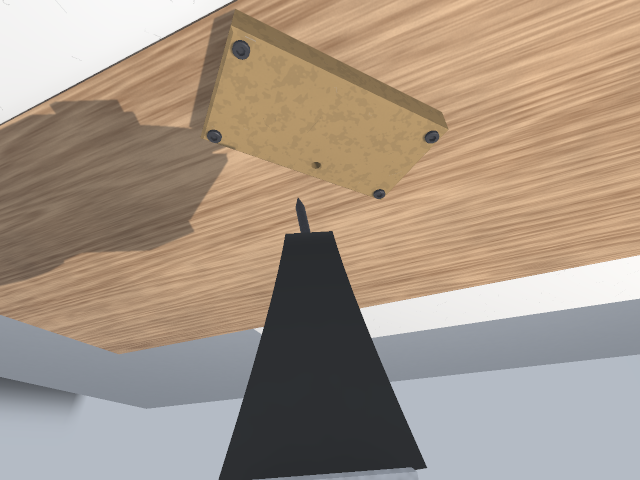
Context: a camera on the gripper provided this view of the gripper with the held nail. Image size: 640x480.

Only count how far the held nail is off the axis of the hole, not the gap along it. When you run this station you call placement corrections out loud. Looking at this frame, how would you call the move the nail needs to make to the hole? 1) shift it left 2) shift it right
2
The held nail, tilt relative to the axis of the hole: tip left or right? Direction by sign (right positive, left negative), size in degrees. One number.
-9
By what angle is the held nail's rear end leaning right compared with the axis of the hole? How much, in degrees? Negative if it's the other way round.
9
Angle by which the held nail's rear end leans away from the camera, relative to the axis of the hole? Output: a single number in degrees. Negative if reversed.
-6
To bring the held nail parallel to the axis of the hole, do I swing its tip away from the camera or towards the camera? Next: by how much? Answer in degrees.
towards, 6 degrees
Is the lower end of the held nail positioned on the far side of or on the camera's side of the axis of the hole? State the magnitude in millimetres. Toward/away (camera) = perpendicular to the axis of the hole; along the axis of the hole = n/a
camera's side, 20 mm
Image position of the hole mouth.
(315, 166)
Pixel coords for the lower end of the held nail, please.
(298, 198)
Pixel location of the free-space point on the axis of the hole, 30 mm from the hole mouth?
(317, 212)
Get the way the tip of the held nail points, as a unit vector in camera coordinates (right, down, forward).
[-0.19, -0.74, 0.65]
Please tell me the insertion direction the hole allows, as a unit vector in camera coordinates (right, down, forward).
[-0.03, -0.82, 0.58]
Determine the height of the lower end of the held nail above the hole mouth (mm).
39 mm
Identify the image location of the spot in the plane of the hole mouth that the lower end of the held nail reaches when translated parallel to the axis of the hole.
(299, 133)
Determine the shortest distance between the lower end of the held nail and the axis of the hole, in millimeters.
21 mm
